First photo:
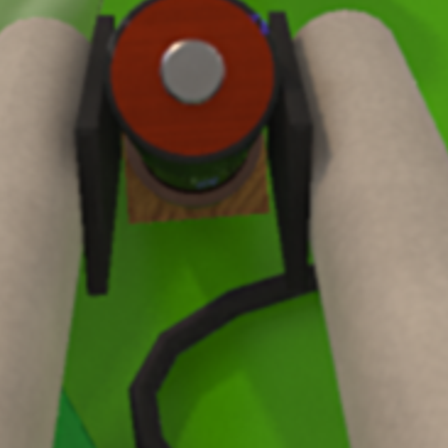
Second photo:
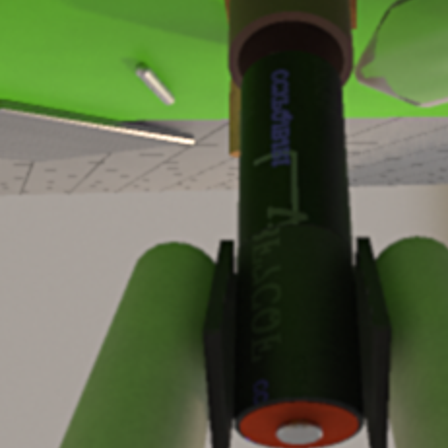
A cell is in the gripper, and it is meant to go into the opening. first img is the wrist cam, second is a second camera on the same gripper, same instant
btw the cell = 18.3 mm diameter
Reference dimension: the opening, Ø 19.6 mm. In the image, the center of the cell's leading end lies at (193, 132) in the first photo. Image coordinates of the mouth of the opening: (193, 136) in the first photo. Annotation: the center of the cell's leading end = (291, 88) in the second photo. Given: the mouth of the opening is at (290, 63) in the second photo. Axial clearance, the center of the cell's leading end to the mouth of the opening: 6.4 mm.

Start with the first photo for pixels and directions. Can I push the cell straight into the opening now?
Yes. It's lined up and straight, so guide it straight in.

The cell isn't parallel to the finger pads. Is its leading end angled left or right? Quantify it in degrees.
0.0°

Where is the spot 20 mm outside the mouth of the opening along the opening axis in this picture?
(193, 124)

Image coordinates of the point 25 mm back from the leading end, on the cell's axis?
(193, 116)

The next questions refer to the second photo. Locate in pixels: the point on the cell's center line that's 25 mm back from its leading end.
(294, 199)

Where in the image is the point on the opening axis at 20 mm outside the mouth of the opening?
(292, 146)

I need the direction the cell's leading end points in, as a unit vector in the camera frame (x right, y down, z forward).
[-0.02, -0.85, 0.52]

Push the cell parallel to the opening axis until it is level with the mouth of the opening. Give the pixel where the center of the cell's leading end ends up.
(290, 63)

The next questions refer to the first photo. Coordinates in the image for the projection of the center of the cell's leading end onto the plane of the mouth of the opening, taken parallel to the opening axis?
(193, 136)
